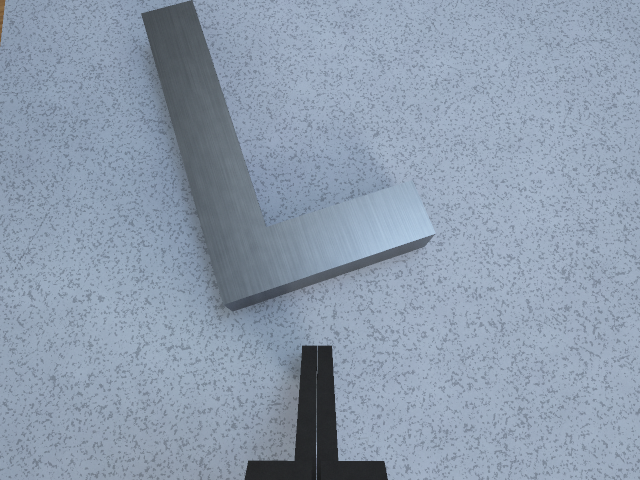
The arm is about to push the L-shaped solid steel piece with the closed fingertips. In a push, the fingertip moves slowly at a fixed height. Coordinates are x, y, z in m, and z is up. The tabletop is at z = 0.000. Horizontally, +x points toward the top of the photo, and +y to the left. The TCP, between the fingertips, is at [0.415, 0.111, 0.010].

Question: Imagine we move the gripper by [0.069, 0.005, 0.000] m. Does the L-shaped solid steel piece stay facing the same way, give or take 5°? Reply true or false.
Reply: false
